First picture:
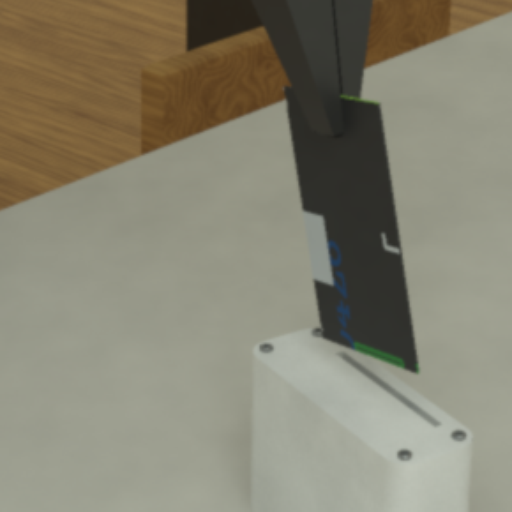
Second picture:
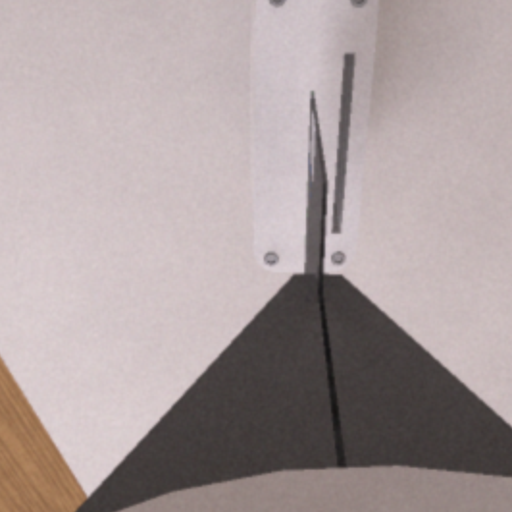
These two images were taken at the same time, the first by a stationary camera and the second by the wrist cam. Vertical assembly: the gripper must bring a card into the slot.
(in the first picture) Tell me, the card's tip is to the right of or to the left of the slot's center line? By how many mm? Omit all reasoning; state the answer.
Left, 6.2 mm

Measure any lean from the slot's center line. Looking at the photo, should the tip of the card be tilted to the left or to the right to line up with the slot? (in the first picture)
To the left.

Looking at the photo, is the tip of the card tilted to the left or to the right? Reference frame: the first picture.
To the right.

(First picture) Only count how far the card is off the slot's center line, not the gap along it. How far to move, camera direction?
9.9 mm away from the camera.

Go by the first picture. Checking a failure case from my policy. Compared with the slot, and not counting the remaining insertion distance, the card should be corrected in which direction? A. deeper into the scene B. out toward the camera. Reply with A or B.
A

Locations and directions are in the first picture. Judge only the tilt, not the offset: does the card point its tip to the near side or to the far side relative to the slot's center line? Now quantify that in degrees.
Near side, 8 degrees
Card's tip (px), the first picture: (369,355)
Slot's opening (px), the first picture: (387,387)
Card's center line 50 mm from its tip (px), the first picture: (346,205)
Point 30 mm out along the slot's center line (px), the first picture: (390,304)
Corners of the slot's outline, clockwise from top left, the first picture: (335,353), (343,351), (442,424), (434,427)
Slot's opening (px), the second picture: (342,149)
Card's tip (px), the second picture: (308,191)
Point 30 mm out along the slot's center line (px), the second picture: (355,202)
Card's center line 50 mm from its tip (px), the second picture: (313,259)
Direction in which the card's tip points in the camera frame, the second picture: [0.02, -0.37, 0.93]
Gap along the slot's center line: 16.9 mm
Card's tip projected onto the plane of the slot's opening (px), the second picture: (304,163)
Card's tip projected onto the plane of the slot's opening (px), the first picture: (367,402)

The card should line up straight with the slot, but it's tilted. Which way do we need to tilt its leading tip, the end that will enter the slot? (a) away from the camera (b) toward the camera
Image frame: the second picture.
b

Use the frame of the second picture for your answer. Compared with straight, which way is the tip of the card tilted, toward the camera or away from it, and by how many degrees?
Away from the camera, 13°
